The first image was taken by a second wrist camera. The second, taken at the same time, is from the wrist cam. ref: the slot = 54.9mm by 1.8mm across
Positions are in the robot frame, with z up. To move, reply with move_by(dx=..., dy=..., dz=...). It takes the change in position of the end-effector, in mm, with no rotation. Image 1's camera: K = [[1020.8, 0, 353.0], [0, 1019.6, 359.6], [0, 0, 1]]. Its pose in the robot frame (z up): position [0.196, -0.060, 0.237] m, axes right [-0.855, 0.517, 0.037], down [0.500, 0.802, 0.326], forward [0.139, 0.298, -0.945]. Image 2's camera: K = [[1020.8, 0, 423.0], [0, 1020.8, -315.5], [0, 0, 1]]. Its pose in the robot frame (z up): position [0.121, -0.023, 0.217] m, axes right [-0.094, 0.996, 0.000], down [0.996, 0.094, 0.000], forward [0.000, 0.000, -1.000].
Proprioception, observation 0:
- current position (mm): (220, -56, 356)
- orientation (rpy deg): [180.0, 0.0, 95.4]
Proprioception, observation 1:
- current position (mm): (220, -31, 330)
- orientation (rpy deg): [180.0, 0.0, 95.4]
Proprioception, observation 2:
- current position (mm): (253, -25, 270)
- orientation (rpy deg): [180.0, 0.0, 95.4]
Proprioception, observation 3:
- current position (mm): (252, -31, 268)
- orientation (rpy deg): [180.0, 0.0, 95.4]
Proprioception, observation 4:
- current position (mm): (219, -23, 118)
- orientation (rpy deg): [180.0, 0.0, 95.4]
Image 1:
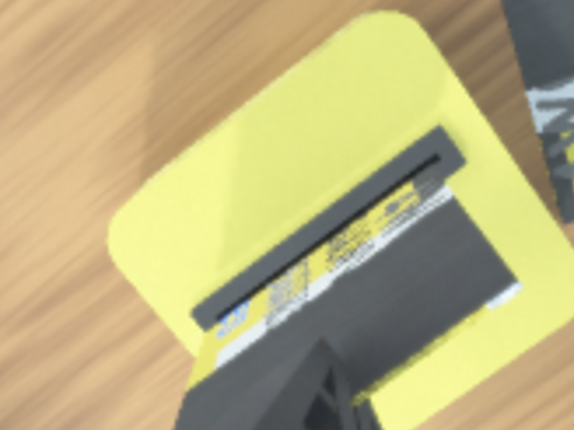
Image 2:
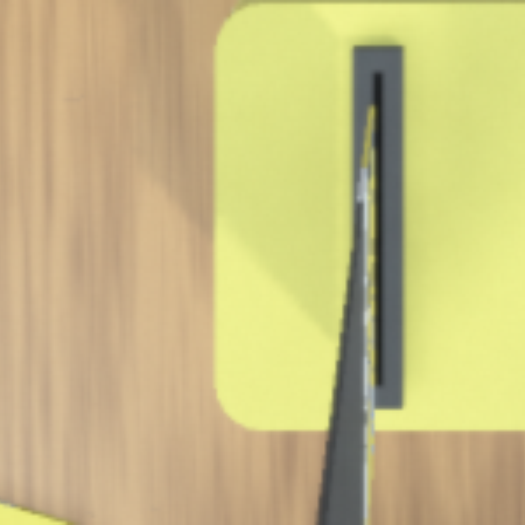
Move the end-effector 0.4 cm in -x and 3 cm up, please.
move_by(dx=-4, dy=0, dz=30)

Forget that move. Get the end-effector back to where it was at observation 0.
move_by(dx=1, dy=-33, dz=238)

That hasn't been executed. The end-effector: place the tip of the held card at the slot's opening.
move_by(dx=-2, dy=0, dz=-8)
